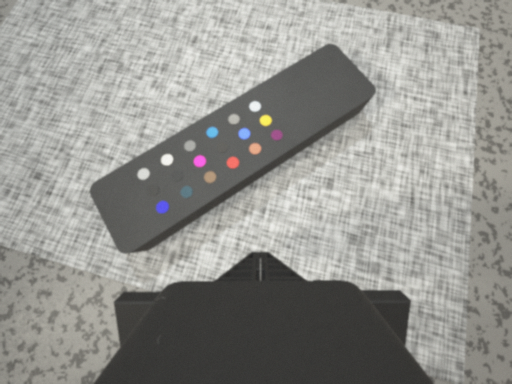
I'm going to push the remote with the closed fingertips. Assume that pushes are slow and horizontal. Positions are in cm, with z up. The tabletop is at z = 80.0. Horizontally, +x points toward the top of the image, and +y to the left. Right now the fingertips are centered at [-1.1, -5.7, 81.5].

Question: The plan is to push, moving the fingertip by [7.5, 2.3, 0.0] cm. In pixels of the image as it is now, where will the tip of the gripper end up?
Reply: [223, 134]

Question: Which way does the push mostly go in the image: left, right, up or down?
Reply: up

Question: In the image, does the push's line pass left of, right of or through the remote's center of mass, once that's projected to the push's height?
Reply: Left of it

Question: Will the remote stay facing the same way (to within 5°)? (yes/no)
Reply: no

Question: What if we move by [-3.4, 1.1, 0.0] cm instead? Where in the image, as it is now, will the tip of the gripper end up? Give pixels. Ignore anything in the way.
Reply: [240, 325]

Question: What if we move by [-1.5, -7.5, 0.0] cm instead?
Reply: [400, 287]
